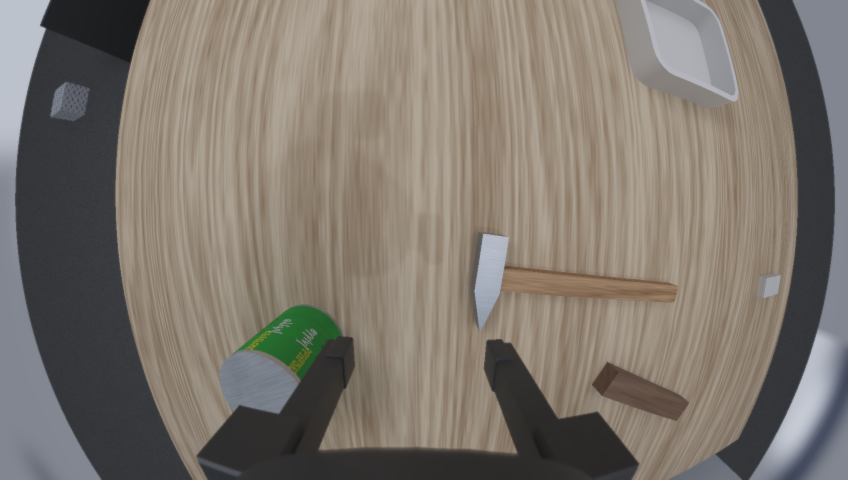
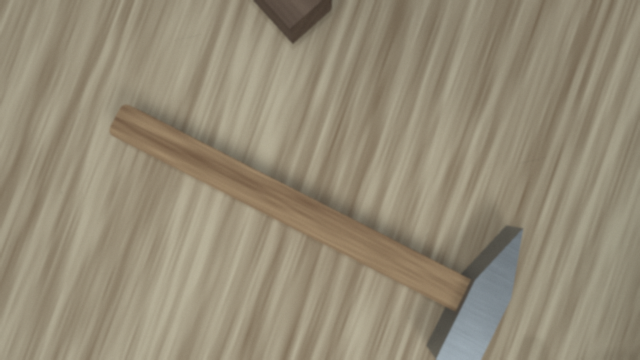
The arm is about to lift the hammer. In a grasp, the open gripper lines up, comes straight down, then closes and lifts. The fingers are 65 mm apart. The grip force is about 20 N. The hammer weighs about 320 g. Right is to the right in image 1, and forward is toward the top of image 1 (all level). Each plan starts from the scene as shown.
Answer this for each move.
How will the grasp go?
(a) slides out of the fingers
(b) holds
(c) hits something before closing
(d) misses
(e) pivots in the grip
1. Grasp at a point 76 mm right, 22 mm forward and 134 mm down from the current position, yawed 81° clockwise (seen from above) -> b
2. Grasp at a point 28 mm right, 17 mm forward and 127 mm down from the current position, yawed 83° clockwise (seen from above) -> d
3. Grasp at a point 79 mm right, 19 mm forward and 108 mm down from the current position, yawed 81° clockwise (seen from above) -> d
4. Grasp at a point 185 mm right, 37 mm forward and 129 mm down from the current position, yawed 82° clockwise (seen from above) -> c
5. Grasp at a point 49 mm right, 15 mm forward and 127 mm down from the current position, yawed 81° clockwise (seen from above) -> c
